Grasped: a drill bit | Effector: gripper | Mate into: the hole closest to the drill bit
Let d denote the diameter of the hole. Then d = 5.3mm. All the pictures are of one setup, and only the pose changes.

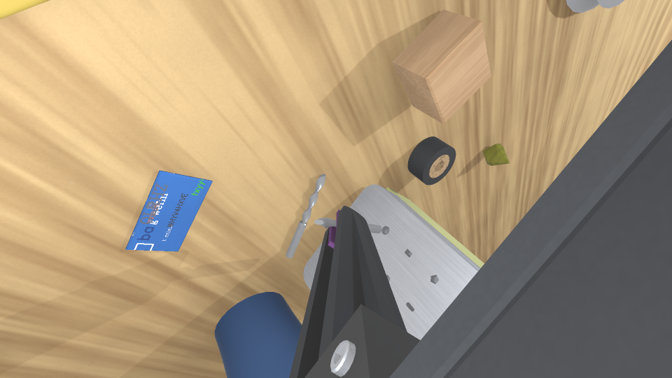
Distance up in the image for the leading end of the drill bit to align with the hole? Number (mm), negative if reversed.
+0.9

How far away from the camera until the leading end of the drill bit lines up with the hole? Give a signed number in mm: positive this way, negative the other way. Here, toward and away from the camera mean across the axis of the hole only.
+3.1
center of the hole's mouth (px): [385, 230]

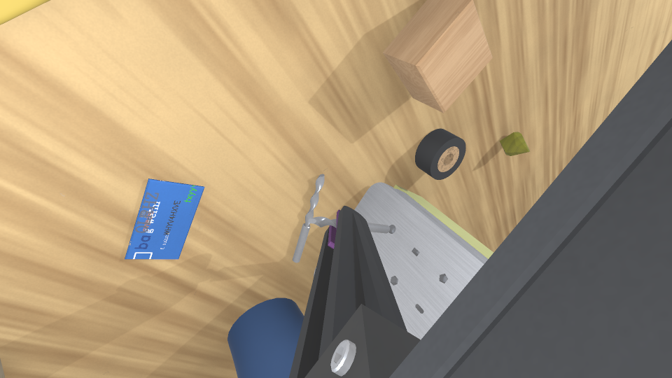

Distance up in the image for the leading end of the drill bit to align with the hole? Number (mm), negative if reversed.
+0.8

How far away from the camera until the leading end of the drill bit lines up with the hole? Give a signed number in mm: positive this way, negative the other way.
+1.5
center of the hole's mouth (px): [391, 229]

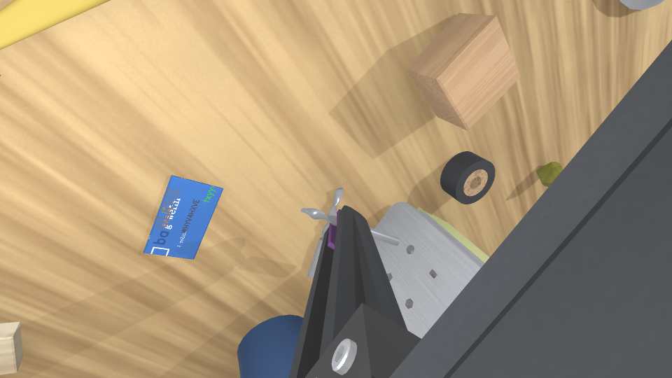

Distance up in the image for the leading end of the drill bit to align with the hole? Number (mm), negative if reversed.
-1.0

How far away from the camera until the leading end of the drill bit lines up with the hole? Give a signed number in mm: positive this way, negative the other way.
-1.0
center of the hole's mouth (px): [410, 249]

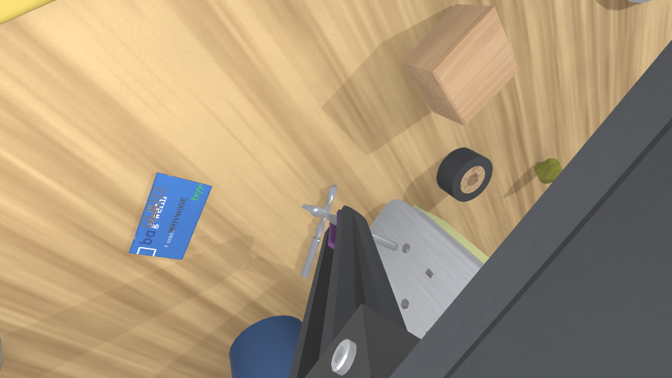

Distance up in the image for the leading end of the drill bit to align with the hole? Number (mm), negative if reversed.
+1.5

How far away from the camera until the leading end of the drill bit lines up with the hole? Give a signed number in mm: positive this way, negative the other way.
-2.3
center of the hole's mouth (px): [405, 248]
